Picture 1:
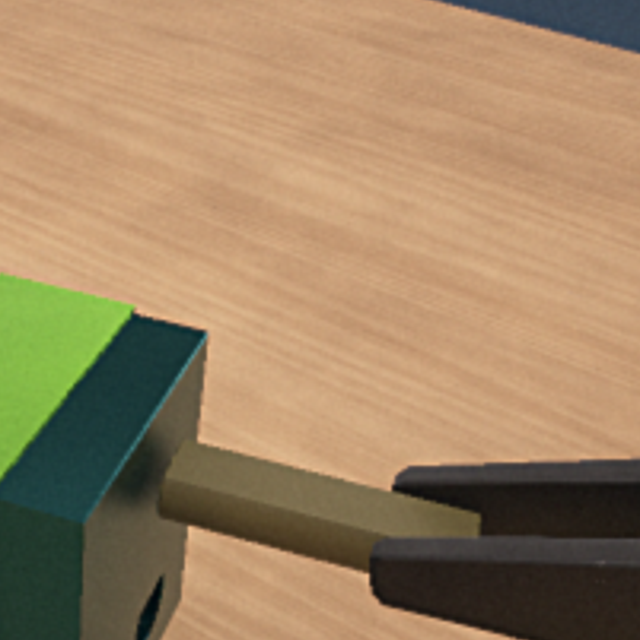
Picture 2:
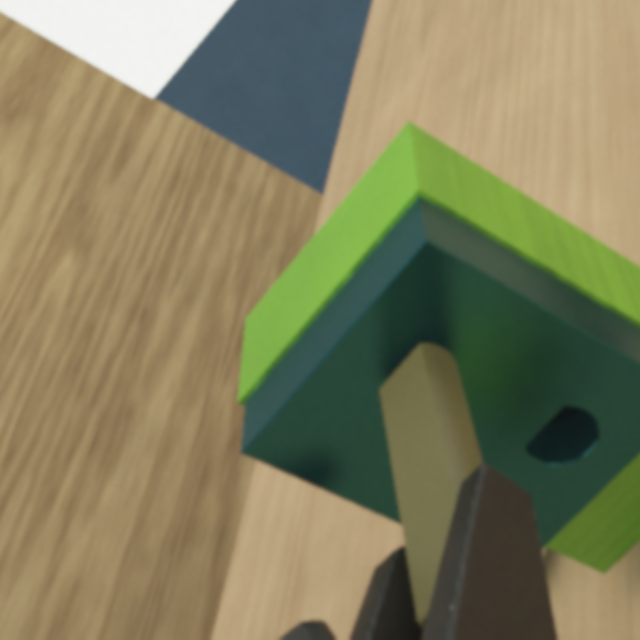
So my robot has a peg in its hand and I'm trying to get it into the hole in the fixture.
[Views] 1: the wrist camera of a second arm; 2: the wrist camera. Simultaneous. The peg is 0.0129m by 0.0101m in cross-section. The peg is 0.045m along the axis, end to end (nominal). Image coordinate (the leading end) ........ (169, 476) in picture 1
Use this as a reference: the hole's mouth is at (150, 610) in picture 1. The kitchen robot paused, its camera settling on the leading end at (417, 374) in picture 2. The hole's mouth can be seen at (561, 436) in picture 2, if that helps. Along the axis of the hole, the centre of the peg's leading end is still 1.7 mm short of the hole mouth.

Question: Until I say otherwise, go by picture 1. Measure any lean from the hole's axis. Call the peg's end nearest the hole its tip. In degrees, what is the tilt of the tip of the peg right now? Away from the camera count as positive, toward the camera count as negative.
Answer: -4°
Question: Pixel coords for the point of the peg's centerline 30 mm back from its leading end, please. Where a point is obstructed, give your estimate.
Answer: (367, 528)
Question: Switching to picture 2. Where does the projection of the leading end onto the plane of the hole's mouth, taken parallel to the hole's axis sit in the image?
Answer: (416, 368)
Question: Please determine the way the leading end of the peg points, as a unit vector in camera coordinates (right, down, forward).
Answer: [-0.21, -0.44, 0.87]
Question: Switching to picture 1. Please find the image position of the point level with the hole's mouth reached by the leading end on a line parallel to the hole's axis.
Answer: (159, 473)
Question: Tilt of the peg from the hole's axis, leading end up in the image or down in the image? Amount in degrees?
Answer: down, 1°
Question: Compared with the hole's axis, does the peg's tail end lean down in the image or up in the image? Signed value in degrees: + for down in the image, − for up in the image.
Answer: -1
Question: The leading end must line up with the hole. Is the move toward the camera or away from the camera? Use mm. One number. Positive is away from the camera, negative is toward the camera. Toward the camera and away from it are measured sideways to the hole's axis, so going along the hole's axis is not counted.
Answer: 21.5
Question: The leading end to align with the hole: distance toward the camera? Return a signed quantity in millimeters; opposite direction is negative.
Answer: -21.5
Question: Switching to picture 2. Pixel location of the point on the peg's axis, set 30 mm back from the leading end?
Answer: (447, 514)
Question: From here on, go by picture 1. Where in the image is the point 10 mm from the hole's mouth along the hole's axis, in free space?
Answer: (207, 628)
